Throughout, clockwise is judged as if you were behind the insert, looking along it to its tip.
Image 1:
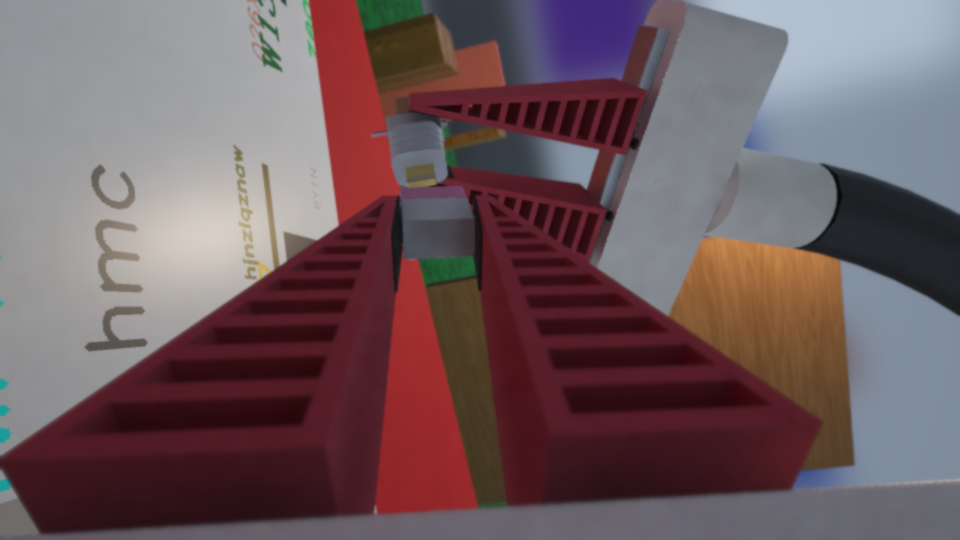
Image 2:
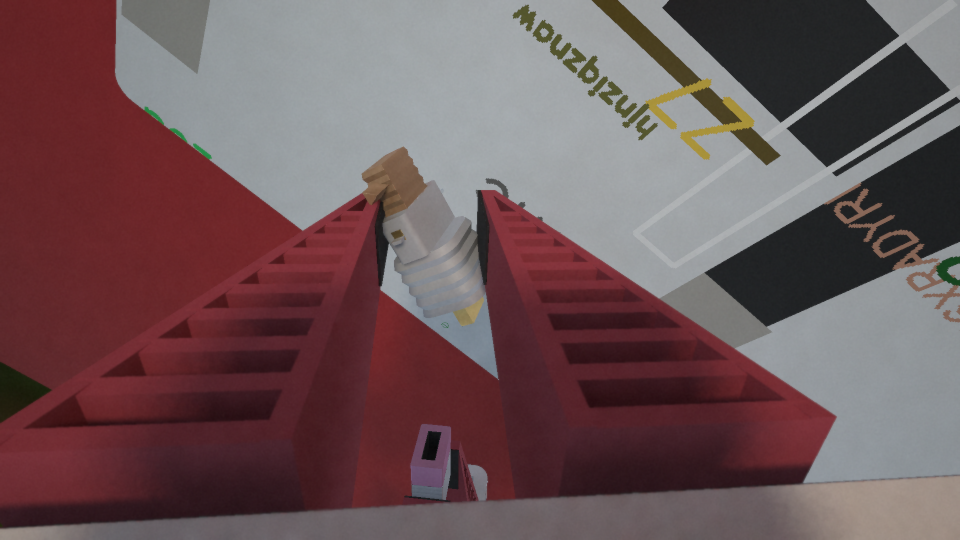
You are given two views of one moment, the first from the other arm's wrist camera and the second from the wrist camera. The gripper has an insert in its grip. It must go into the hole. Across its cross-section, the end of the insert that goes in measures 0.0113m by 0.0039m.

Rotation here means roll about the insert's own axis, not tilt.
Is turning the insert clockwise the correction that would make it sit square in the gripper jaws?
no
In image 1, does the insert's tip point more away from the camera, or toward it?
toward
